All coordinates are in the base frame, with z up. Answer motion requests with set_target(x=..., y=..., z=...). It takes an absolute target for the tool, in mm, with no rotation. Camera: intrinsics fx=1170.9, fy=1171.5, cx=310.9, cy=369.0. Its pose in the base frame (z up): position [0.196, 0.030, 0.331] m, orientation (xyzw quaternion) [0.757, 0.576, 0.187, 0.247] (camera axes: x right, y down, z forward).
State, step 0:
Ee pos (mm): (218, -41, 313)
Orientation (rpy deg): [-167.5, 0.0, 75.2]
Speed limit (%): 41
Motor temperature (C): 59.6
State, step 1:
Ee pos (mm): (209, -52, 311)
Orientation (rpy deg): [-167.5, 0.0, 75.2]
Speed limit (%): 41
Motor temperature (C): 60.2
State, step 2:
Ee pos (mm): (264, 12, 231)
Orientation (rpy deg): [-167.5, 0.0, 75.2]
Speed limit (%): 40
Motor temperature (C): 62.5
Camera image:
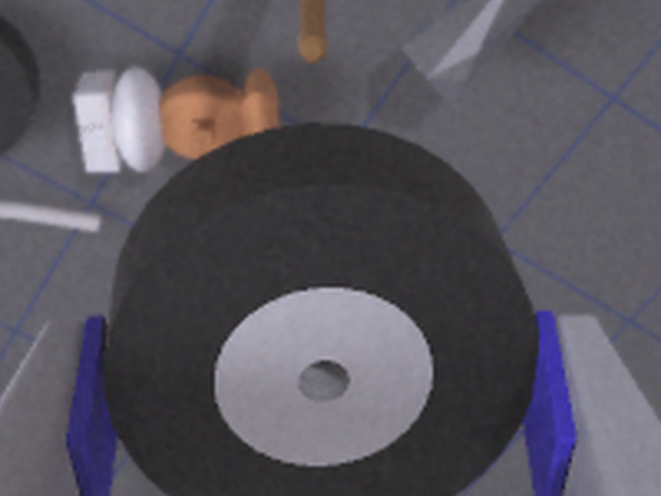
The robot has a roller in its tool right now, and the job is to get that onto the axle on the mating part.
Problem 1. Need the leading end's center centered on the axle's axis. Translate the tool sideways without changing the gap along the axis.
set_target(x=263, y=12, z=231)

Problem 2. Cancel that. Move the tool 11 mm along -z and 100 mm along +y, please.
set_target(x=264, y=112, z=220)

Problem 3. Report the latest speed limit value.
40%
